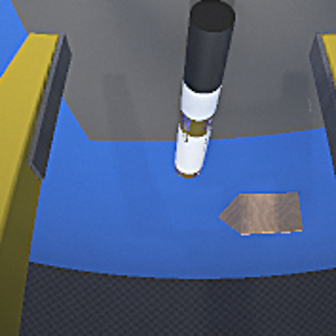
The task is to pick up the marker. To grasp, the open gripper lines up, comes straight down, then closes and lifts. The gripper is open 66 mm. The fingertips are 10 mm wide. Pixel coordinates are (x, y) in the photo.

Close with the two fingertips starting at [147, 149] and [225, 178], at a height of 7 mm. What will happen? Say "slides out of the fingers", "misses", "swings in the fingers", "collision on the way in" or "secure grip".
slides out of the fingers
